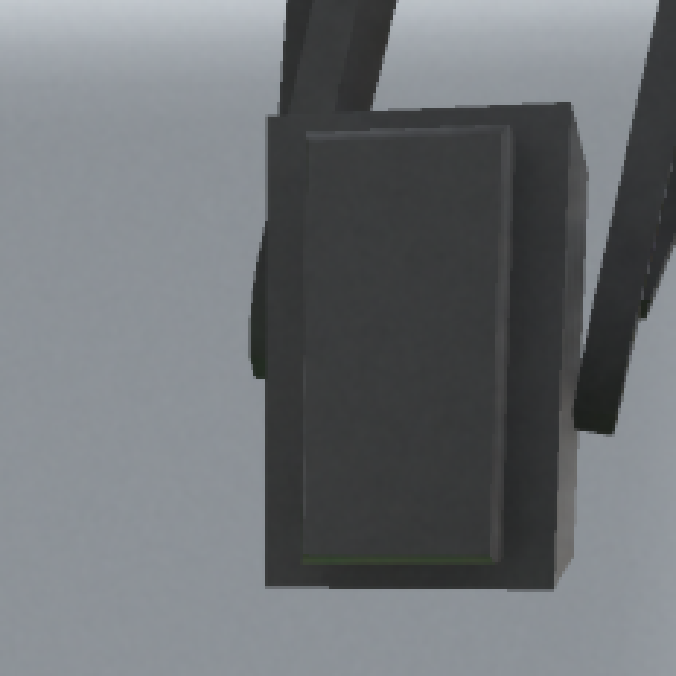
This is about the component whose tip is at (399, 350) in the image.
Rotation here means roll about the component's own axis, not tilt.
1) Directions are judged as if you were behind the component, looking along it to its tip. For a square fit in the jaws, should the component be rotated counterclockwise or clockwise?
Counterclockwise
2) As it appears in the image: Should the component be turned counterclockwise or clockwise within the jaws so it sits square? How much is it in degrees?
Clockwise, 10°
